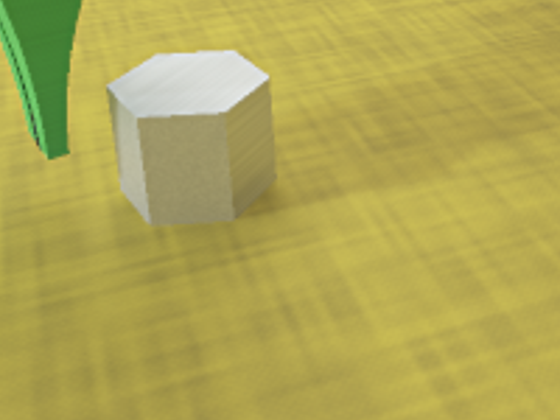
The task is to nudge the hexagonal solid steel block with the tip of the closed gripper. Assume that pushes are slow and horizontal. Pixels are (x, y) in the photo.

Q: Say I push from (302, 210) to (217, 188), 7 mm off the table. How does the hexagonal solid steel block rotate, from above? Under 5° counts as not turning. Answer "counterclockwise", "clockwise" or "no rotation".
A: clockwise
